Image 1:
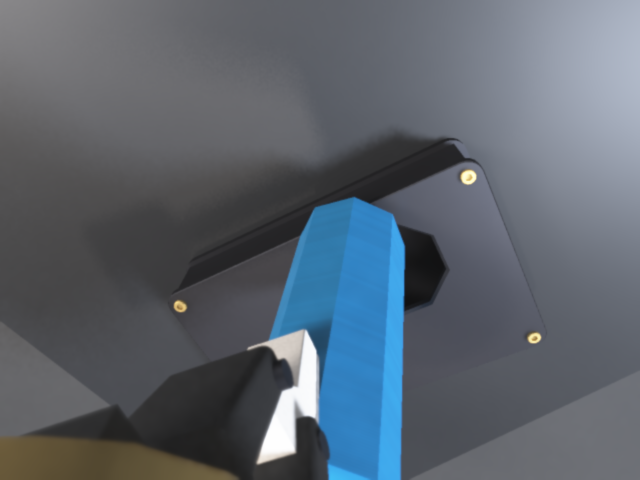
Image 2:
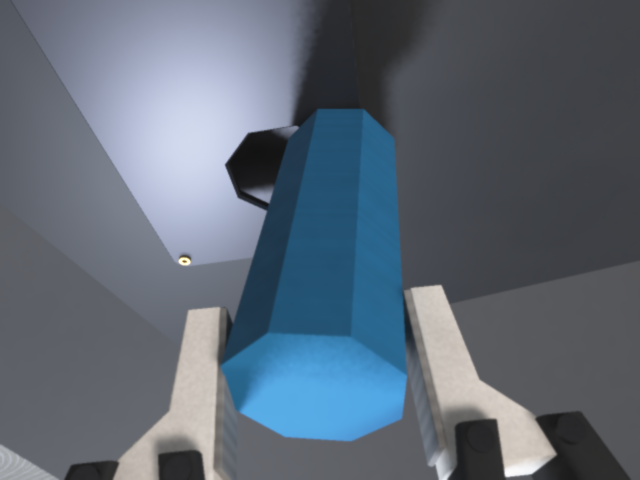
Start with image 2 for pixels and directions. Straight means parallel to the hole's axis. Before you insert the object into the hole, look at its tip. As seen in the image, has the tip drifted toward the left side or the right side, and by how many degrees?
The right side, 8 degrees

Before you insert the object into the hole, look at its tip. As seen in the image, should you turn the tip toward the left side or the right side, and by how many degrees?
The left side, 8 degrees

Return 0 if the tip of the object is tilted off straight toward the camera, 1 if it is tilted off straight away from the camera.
1

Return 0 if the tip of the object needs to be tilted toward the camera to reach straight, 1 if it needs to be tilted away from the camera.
0

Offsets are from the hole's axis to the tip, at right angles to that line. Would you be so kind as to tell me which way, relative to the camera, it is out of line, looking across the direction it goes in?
Toward the camera

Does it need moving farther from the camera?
Yes.

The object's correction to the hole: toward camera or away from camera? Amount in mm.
Away from camera, 9.4 mm.

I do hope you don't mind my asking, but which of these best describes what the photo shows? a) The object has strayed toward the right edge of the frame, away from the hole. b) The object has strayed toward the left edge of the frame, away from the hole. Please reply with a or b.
a

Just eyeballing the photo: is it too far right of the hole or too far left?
It's too far right.
